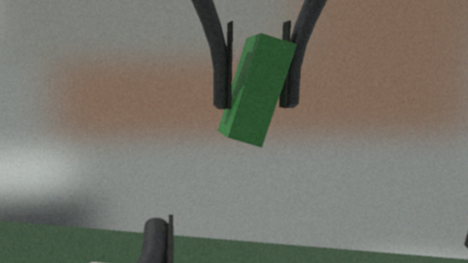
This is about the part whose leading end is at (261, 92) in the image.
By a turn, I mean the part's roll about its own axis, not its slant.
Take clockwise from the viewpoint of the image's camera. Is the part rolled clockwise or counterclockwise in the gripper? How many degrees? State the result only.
Clockwise, 17°

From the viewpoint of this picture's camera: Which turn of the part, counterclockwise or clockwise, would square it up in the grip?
Counterclockwise

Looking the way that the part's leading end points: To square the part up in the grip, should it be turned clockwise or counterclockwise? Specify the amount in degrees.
Clockwise, 17°

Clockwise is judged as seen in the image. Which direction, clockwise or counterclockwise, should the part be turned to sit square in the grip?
Counterclockwise
